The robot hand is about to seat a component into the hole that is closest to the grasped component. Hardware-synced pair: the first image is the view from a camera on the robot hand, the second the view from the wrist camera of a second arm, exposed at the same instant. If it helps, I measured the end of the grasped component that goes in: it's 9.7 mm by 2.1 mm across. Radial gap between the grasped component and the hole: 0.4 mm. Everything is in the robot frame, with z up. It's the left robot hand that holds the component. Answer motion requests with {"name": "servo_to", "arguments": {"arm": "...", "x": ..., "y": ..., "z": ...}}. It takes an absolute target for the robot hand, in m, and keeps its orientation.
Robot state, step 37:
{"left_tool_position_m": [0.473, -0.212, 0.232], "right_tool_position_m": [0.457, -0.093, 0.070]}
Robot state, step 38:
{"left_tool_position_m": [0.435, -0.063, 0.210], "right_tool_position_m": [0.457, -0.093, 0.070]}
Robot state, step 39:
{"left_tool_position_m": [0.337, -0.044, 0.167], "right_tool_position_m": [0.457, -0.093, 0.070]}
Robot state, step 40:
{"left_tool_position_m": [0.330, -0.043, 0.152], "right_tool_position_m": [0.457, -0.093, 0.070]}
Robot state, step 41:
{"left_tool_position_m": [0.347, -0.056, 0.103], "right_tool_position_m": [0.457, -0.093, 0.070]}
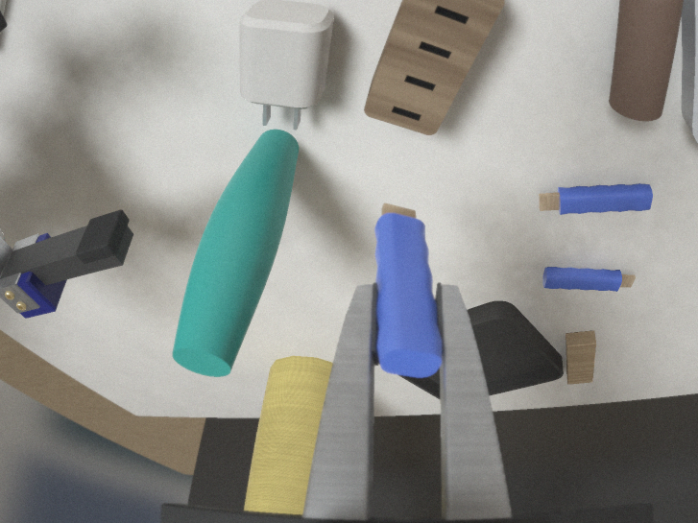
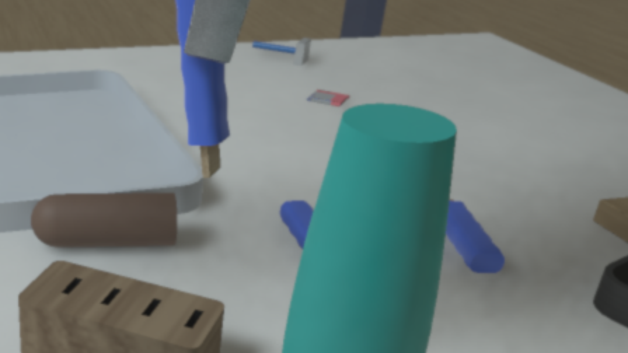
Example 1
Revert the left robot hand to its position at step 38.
{"name": "servo_to", "arguments": {"arm": "left", "x": 0.435, "y": -0.063, "z": 0.210}}

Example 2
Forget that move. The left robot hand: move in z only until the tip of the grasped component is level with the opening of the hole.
{"name": "servo_to", "arguments": {"arm": "left", "x": 0.347, "y": -0.056, "z": 0.055}}
